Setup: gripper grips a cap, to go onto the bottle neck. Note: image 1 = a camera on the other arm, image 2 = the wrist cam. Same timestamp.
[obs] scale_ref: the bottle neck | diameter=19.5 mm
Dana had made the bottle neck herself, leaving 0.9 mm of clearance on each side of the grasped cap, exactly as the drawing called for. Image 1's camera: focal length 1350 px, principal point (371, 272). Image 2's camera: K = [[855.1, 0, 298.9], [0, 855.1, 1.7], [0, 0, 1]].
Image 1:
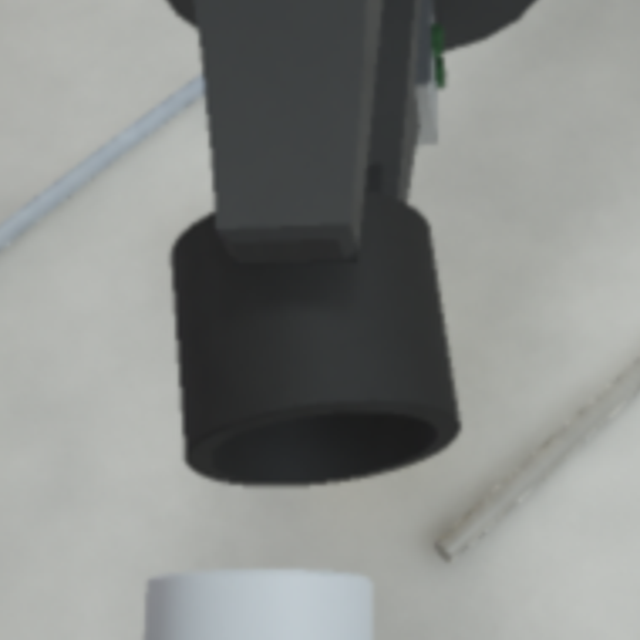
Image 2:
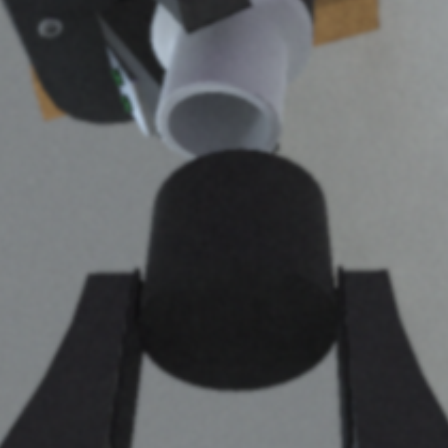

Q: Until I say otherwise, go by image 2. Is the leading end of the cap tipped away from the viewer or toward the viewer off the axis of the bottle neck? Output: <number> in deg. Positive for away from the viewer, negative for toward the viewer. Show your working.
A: If it were straight, the cap would be seen about 53° from end-on
It's seen about 46° from end-on
Its rear end leans 53 - 46 = 7° toward the viewer, so its leading end points away from the viewer
Answer: 7
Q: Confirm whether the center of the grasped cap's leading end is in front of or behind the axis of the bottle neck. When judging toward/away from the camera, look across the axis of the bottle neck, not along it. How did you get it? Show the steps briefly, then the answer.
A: Image 2: leading end at (240, 212), bottle neck at (218, 127)
Image 1: leading end at (324, 449), bottle neck at (259, 579)
Let g be the gap along the axis, d the offset away from image 2's camera, and s the offset to the right in image 2
s ≈ 5.0 mm
In image 2 it looks 11.8 mm out along the axis: 0.75 g + 0.67 d - 0.02 s = 11.8
In image 1 it looks 5.7 mm across the axis (right is positive): 0.95 d + 0.3 s = 5.7
Solving: g = 11.9 mm, d = 4.4 mm
Answer: behind
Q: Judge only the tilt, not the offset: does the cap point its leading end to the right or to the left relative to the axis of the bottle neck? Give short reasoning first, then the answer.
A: Leading end at (240, 212)
20 mm back along its center line: (239, 328)
If it were straight, that would be at (225, 339)
The difference has a component of 11.7 px to the right
At about 7.76 px/mm, that's 11.7 / 7.76 = 1.5 mm
Its rear end leans asin(1.5 / 20) = 4° that way, so its leading end points to the left
Answer: left
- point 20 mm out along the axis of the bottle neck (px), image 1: (263, 354)
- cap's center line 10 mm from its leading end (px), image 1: (312, 348)
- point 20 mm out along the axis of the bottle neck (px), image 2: (201, 236)
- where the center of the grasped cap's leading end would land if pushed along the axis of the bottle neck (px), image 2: (247, 150)
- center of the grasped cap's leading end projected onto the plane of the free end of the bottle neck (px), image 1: (323, 582)
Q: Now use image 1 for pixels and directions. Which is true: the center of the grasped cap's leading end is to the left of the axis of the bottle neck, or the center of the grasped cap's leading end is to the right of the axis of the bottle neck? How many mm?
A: 5.6 mm right
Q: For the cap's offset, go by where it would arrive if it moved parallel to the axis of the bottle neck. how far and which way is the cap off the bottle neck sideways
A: 5.6 mm right
